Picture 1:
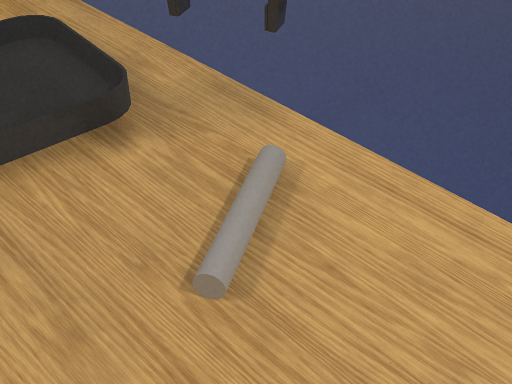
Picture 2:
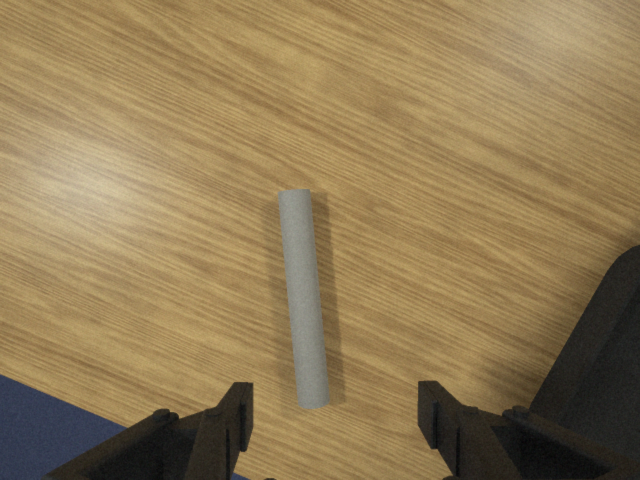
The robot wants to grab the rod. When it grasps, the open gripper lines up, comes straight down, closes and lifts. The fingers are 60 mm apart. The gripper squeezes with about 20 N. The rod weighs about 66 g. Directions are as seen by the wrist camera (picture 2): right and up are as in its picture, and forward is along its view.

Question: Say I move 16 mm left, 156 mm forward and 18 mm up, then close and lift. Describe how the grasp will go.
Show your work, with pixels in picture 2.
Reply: Open fingertips: (267, 294) and (346, 294)
Their height above the table: 8 mm
Way in: clear.
The fingers overlap it by 17 mm from their tips.
Width at the pads: 25 mm
Once gripped, the pads press on it about 5° from head-on.
Weight: about 66 g
Center of mass: (304, 297), 1 mm horizontally from the middle of where it's gripped
The pads can hold that.
Answer: It's held firmly, and lifts cleanly.

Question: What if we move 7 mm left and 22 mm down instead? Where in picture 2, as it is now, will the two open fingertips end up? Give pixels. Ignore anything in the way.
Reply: (233, 465) and (397, 463)

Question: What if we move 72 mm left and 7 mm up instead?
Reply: (56, 384) and (222, 383)
